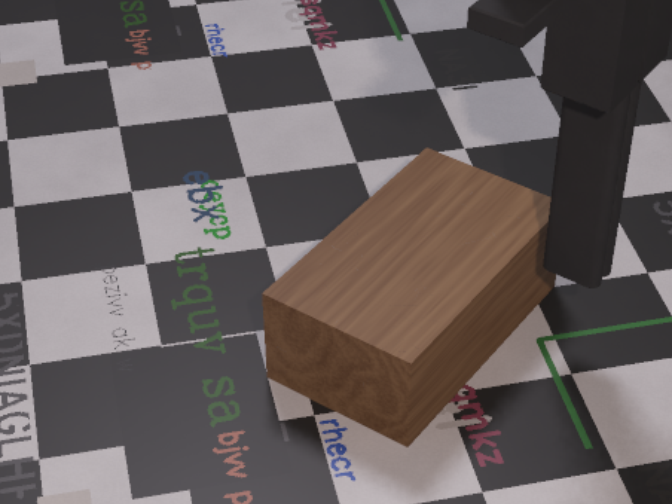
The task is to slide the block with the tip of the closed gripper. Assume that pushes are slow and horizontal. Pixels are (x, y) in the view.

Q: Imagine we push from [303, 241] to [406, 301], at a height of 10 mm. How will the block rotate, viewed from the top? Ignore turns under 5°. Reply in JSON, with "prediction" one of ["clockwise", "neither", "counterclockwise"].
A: {"prediction": "neither"}
